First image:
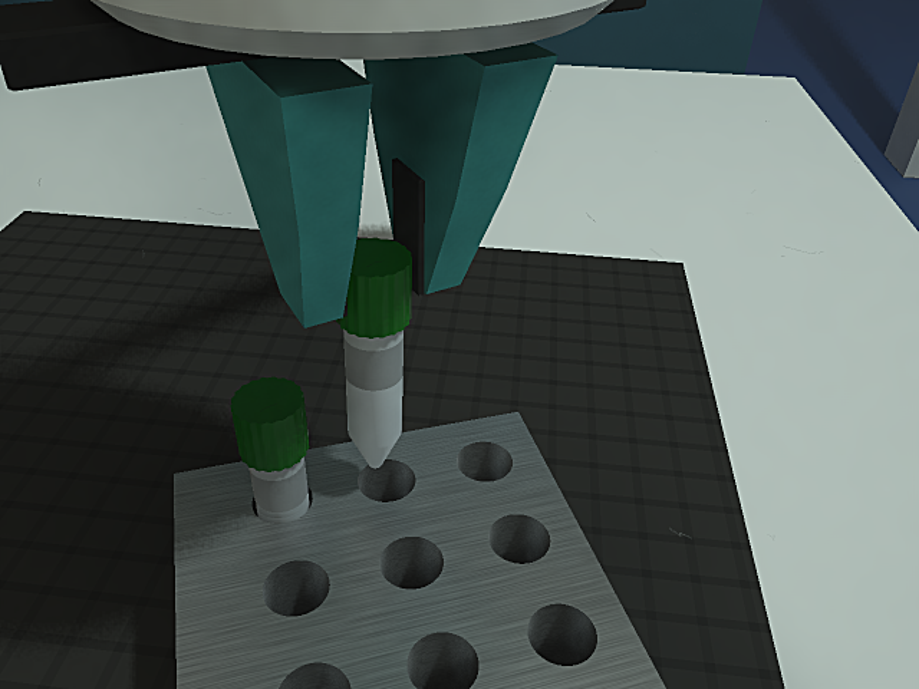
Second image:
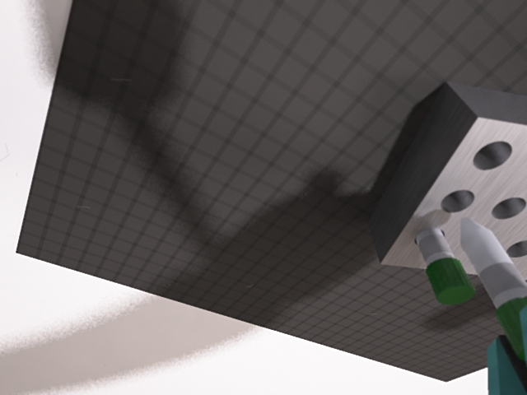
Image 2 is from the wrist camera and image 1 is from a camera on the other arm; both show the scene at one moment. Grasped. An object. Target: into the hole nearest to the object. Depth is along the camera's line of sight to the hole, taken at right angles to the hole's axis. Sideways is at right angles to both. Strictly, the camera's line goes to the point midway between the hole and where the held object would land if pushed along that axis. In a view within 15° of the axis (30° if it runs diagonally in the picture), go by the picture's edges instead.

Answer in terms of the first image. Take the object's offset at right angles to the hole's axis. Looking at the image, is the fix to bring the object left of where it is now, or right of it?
The fix is to bring it right.
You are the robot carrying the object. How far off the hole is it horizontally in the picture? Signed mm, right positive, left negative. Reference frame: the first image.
-2 mm
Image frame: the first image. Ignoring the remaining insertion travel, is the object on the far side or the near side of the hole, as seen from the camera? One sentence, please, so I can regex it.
It is on the near side.
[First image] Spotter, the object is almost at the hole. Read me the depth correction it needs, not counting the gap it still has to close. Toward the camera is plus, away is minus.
-2 mm
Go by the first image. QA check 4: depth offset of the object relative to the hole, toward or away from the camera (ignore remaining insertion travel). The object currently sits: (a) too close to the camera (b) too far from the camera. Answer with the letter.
a
